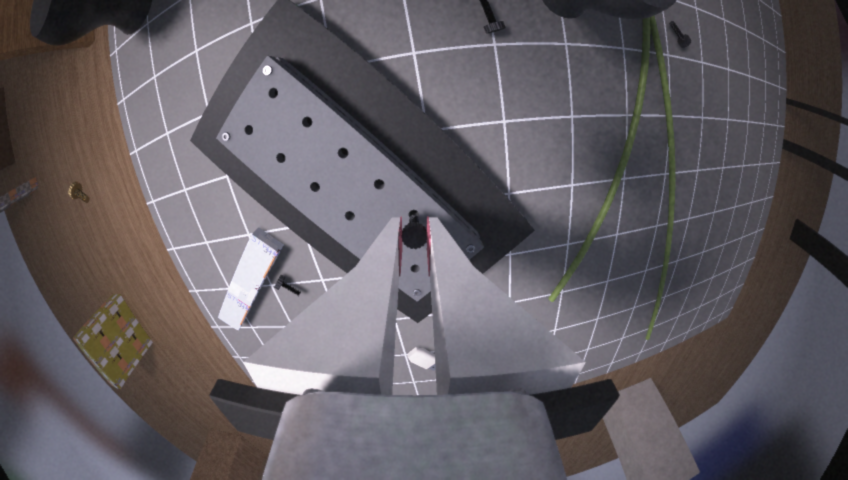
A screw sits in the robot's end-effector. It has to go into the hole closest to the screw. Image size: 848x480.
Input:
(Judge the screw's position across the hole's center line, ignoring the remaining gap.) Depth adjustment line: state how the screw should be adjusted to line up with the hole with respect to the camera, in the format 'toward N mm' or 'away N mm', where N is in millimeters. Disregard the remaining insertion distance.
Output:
toward 1 mm

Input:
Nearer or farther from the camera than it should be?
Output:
farther
